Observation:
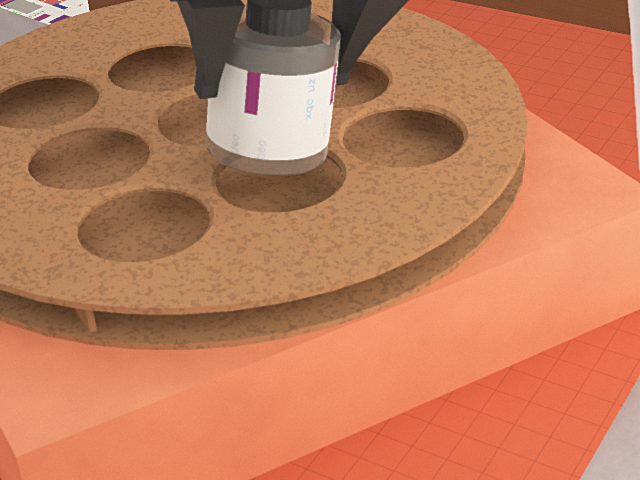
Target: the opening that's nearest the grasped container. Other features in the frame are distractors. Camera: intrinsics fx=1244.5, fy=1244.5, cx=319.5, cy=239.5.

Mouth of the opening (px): (278, 175)
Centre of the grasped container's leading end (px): (266, 151)
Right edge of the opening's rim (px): (341, 170)
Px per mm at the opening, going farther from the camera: 1.1
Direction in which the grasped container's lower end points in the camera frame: [-0.10, 0.87, 0.49]
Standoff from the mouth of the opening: 9.2 mm
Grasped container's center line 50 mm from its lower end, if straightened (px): (257, 54)
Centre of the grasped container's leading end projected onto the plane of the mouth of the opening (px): (267, 167)

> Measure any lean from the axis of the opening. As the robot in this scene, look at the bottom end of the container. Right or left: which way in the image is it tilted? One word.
left

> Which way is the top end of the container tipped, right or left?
It's tipped right.

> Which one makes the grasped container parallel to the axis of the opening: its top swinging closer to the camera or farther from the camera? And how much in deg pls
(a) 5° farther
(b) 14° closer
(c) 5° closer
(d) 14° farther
c

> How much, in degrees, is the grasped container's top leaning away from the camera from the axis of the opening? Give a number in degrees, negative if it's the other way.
5

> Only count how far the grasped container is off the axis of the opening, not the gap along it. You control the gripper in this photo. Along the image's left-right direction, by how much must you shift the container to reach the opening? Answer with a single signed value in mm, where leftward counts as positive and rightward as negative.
-5.0 mm

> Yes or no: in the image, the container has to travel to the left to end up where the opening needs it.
No

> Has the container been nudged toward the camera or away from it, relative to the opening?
Away from it

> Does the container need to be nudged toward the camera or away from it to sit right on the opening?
Toward it
